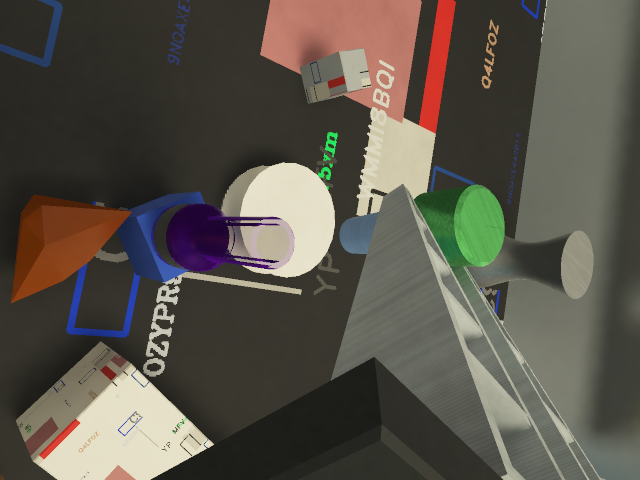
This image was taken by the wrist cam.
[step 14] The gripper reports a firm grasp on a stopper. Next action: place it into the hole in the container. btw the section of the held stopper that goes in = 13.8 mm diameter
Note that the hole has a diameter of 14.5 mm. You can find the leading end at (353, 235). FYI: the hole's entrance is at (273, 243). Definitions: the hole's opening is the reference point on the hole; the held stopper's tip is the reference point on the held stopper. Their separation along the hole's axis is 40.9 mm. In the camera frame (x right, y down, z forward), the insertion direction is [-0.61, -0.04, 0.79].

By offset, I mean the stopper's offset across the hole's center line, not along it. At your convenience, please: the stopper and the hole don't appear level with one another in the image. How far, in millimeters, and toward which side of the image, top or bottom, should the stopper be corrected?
Toward the bottom, 4 mm
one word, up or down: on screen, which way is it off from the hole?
up
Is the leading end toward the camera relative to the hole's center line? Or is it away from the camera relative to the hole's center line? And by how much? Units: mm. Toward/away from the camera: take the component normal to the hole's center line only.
Away, 2 mm
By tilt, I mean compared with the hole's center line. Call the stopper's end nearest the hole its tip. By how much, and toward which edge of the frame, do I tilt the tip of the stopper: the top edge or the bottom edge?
5° toward the top edge
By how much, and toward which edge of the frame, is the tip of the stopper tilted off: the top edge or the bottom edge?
5° toward the bottom edge
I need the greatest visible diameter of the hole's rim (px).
39 px
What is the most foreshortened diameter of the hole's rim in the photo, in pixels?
33 px
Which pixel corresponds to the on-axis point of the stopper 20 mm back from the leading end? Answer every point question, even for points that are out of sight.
(401, 231)
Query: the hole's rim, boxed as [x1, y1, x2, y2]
[256, 223, 289, 262]
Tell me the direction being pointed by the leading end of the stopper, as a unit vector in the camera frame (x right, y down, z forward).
[-0.61, 0.05, 0.79]
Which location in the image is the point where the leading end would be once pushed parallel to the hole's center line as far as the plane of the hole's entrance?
(279, 232)
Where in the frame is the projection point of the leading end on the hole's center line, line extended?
(346, 248)
